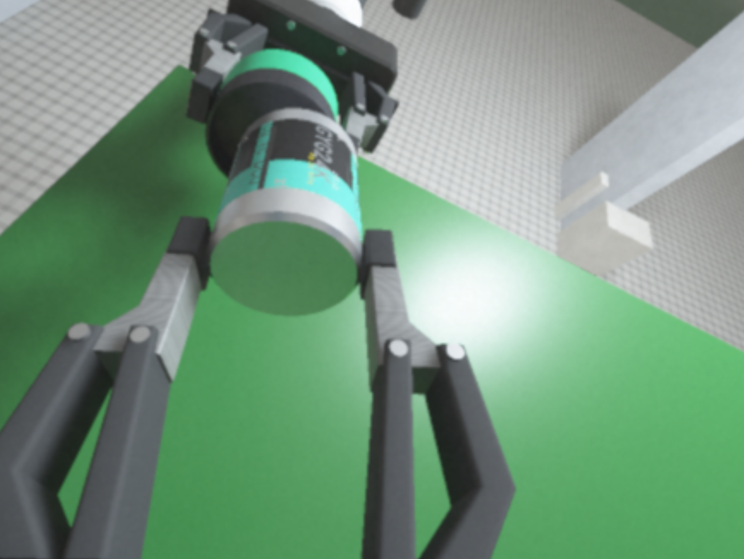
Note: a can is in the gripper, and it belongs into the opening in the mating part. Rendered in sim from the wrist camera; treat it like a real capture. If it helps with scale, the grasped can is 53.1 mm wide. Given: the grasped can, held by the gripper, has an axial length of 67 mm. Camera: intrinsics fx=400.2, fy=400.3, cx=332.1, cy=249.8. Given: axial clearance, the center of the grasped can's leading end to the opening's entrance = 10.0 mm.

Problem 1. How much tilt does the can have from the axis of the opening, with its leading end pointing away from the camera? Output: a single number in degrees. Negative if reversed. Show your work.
If it were straight, the can would be seen about 34° from end-on
It's seen about 34° from end-on
Its rear end leans 34 - 34 = 0°
Answer: 0
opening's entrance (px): [271, 147]
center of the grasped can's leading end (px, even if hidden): [298, 161]
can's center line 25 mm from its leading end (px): [293, 196]
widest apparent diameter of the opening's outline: 127 px
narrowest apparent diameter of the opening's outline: 106 px
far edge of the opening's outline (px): [265, 194]
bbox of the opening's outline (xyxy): [208, 86, 333, 195]
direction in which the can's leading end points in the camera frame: [0.01, -0.72, 0.69]
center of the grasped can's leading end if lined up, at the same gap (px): [269, 159]
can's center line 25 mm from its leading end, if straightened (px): [293, 196]
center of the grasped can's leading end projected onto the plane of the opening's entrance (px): [299, 149]
